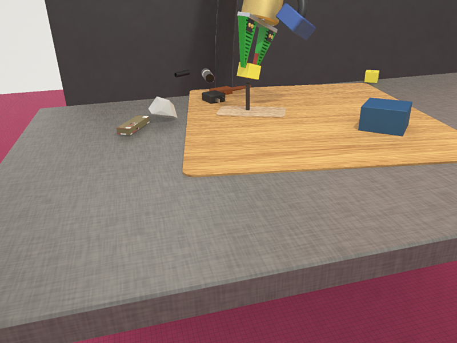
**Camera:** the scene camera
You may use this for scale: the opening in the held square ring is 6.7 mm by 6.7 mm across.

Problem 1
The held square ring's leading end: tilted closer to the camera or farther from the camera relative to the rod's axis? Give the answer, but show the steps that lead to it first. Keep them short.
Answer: If it were straight, the held square ring would be seen about 79° from end-on
It's seen about 91° from end-on
Its top leans 91 - 79 = 12° farther from the camera, so its leading end points closer to the camera
Answer: closer
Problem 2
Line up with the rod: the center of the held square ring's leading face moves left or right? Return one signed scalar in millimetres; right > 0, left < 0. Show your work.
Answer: Leading end at [247, 77], rod at [247, 82]
Gap along the axis ≈ 8.4 mm
Pushed straight on, it lands at [247, 82]
Its miss has a component of 0.1 px left
Scale that way ≈ 0.63 px/mm
Offset = 0.1 / 0.63 = 0.2 mm
Answer: 0.2
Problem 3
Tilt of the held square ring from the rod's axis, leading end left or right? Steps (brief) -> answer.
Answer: Leading end at [247, 77]
20 mm back along its center line: [250, 64]
If it were straight, that would be at [247, 64]
The difference has a component of 2.5 px right
At about 0.64 px/mm, that's 2.5 / 0.64 = 3.9 mm
Its top leans asin(3.9 / 20) = 11° that way, so its leading end points left
Answer: left
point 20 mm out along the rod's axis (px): [247, 70]
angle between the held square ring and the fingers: 2°
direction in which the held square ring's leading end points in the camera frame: [-0.18, 0.96, 0.22]
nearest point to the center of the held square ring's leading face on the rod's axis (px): [247, 77]
